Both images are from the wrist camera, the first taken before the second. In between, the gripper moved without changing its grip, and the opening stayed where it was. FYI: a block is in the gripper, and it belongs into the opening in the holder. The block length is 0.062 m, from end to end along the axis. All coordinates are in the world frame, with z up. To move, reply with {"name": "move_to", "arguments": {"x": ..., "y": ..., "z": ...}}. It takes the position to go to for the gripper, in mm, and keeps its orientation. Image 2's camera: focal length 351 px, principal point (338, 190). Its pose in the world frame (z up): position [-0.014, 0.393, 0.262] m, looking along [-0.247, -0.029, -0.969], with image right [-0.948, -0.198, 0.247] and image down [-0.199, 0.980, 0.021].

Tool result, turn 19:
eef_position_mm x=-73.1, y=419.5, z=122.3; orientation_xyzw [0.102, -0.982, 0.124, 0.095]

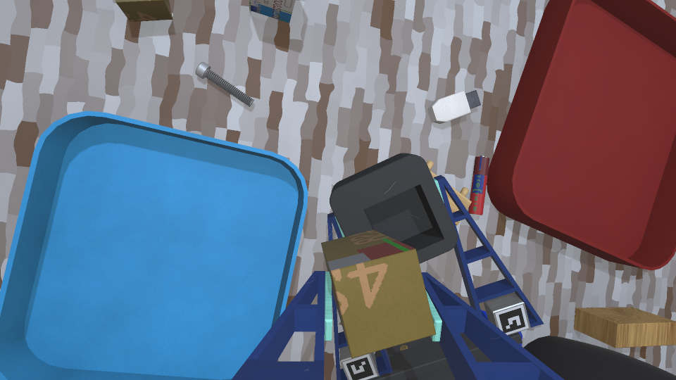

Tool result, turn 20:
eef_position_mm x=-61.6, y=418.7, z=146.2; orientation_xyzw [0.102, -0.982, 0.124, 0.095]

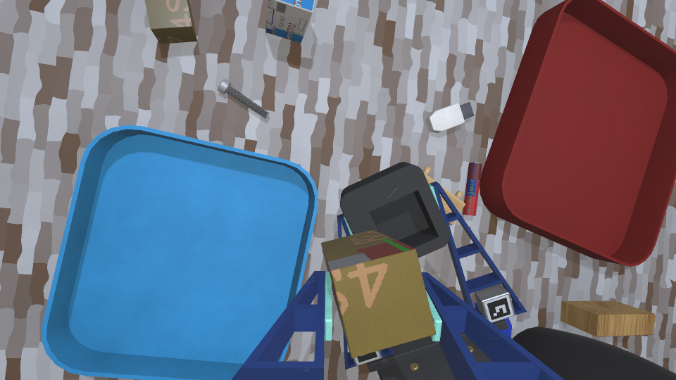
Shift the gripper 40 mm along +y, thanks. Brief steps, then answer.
Now at x=-61.6, y=418.7, z=146.2
Move by x=0.0, y=40.0, z=0.0
x: -61.6 + 0.0 = -61.6
y: 418.7 + 40.0 = 458.7
z: 146.2 + 0.0 = 146.2
Answer: {"name": "move_to", "arguments": {"x": -61.6, "y": 458.7, "z": 146.2}}
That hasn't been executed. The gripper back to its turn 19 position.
{"name": "move_to", "arguments": {"x": -73.1, "y": 419.5, "z": 122.3}}
